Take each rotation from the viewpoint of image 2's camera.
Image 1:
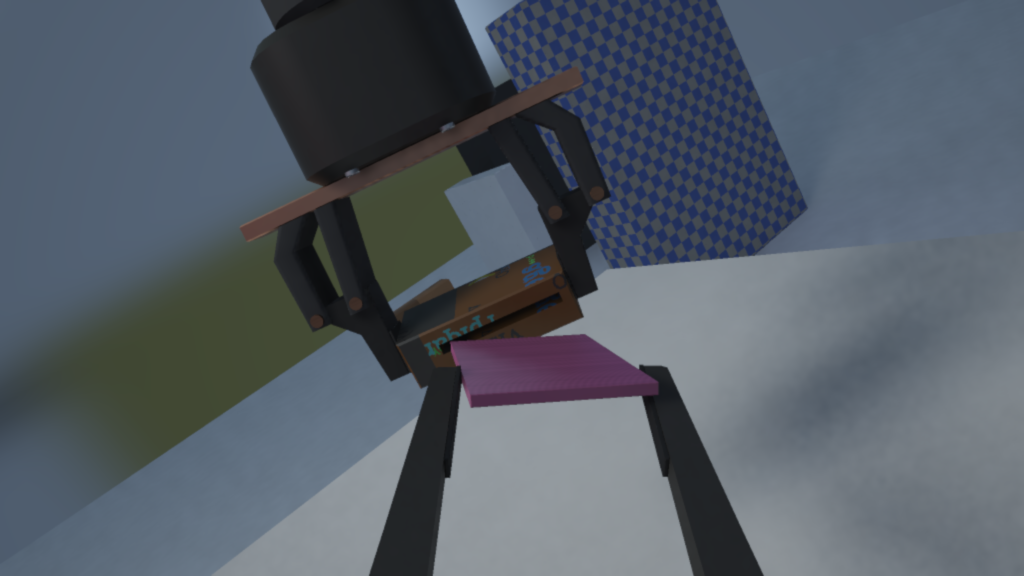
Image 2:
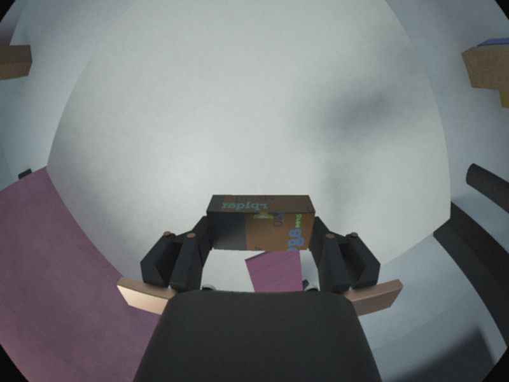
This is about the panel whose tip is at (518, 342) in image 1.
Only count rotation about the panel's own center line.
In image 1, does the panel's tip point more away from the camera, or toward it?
away
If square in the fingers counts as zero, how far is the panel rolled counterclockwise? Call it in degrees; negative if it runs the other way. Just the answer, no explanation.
-2
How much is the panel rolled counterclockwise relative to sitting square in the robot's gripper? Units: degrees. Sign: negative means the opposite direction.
-2
